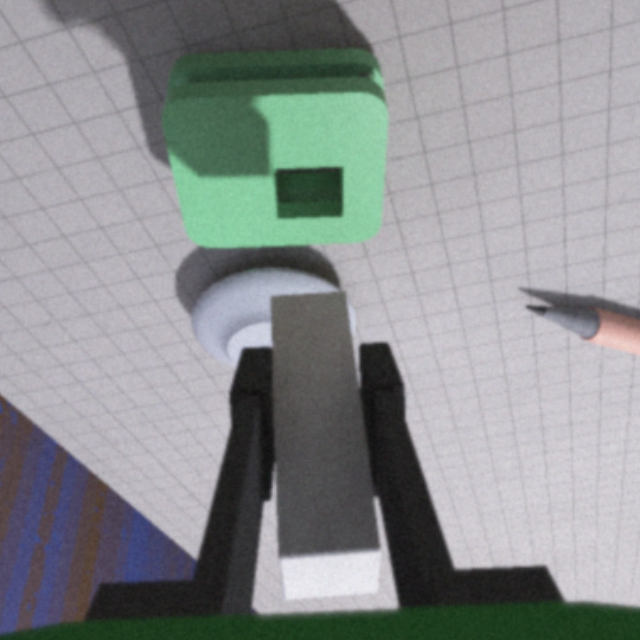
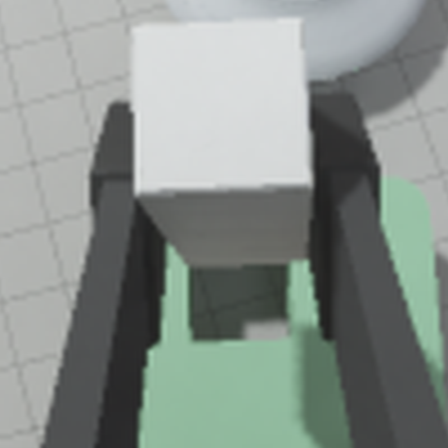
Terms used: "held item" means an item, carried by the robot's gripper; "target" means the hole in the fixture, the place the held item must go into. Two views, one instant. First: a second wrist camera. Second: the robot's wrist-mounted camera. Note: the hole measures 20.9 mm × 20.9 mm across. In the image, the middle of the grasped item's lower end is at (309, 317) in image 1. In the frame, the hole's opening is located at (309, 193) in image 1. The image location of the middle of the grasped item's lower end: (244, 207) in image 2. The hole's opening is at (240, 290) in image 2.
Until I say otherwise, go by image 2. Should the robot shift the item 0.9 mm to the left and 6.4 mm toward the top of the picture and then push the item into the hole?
Not yet. That move goes the wrong way. Swing the item's rear end 2° to the right and 5° toward the top of the picture, pivoting on its tip. Shift the item 0.9 mm to the left and 6.4 mm toward the bottom of the picture. Then push it straight in.
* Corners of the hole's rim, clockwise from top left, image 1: (272, 168), (343, 166), (343, 216), (277, 219)
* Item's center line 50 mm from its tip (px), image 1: (322, 483)
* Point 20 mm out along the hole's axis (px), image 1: (310, 241)
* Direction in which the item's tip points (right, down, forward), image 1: [-0.07, -0.69, 0.72]
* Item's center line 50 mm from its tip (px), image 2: (229, 144)
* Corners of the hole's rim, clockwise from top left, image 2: (186, 242), (289, 238), (294, 338), (189, 342)
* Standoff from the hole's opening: 42.5 mm
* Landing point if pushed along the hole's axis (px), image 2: (244, 259)
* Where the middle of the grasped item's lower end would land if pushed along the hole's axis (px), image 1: (305, 208)
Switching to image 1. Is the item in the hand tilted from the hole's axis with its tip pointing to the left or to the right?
Left
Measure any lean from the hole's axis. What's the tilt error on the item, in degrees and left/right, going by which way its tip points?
2° left
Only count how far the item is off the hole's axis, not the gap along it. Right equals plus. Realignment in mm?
1.1 mm
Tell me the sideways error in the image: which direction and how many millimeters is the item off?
Left, 1.1 mm
